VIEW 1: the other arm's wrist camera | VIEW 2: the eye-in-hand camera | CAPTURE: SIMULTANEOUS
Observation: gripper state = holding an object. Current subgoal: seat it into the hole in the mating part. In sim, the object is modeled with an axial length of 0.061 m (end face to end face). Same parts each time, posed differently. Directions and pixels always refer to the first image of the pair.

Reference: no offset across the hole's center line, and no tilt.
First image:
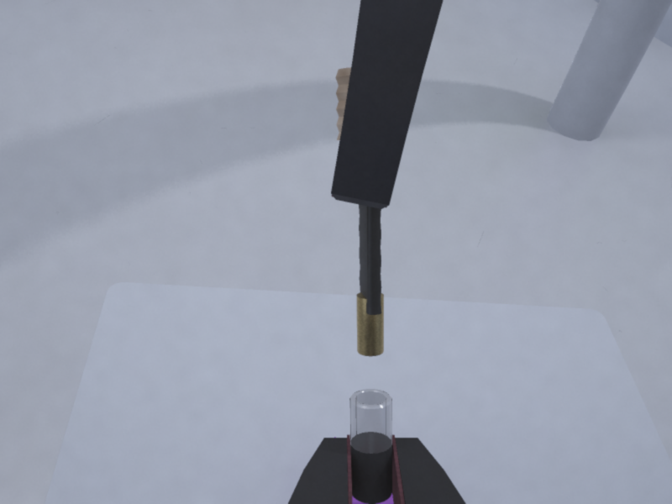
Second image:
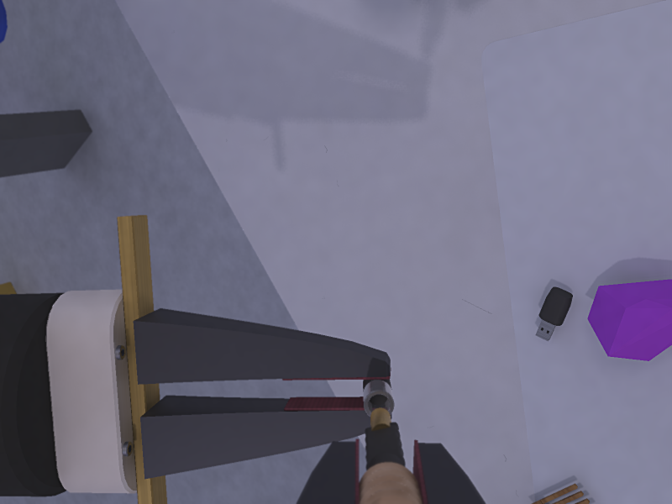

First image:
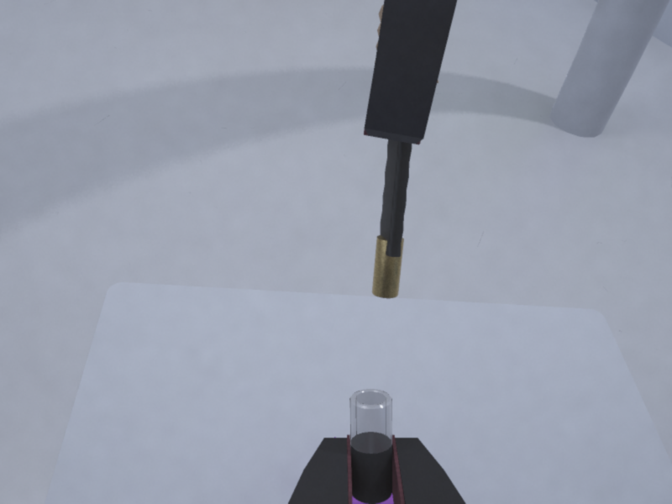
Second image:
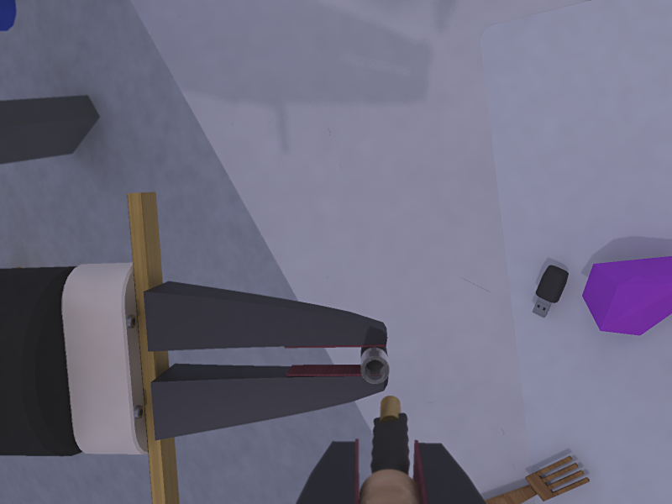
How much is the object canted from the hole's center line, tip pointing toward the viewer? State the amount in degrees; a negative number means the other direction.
-2.5
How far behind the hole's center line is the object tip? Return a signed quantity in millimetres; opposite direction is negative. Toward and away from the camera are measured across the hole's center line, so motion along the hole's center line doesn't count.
4.3
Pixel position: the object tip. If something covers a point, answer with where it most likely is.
(384, 294)
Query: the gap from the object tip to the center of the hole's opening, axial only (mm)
23.3
